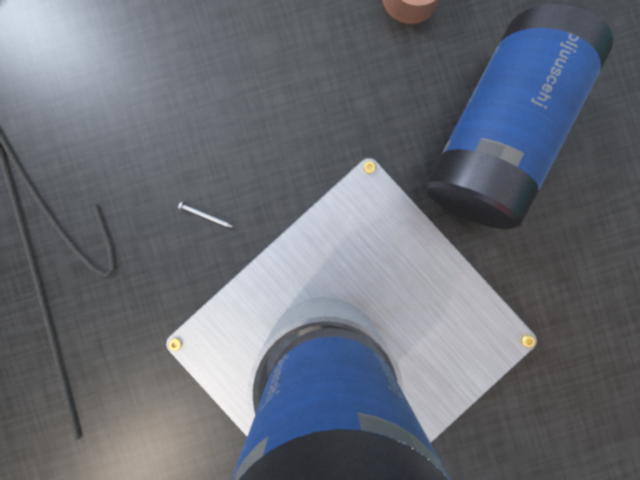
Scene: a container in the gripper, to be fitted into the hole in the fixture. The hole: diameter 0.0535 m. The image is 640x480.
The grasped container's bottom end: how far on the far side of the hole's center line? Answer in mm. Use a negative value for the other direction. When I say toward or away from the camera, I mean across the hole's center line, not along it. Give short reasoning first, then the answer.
Leading end at [330, 388], hole at [325, 394]
Gap along the axis ≈ 2.1 mm
Pushed straight in, it lands at [330, 385]
Its miss has a component of 8.5 px toward the camera
Scale that way ≈ 2.56 px/mm
Offset = 8.5 / 2.56 = 3.3 mm
=> -3.3
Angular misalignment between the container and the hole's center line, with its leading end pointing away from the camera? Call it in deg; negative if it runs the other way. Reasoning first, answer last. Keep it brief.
Leading end at [330, 388]
50 mm back along its center line: [336, 471]
If it were straight, that would be at [337, 469]
The difference has a component of 1.6 px away from the camera
At about 4.06 px/mm, that's 1.6 / 4.06 = 0.4 mm
Its rear end leans asin(0.4 / 50) = 0° that way
=> 0
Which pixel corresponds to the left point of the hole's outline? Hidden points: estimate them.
[257, 399]
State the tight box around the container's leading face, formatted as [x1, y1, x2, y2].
[274, 332, 386, 444]
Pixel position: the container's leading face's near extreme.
[327, 332]
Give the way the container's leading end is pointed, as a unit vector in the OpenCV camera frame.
[0.00, 0.00, 1.00]
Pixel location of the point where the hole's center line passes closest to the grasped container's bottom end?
[325, 397]
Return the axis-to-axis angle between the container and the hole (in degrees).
1°
